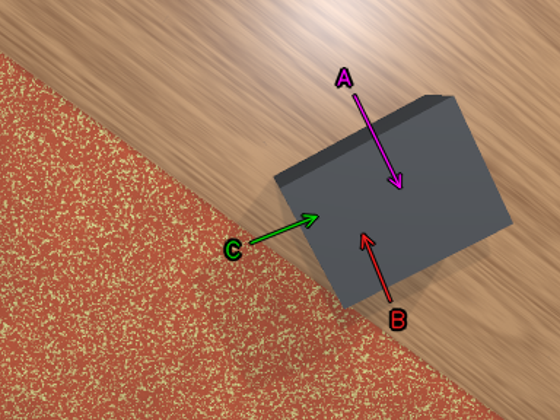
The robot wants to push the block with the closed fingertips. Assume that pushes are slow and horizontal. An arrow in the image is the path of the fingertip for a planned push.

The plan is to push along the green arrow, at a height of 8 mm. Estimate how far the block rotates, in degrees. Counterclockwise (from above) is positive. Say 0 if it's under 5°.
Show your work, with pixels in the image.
The push goes from (251, 243) to (316, 216).
In the image, it goes mostly right.
The center of mass is at (385, 198). Projected to the push's height, it's at (379, 194).
The push's line passes through the center of mass.
Pushing right, through the center of mass, slides it with almost no turn.
Answer: 0
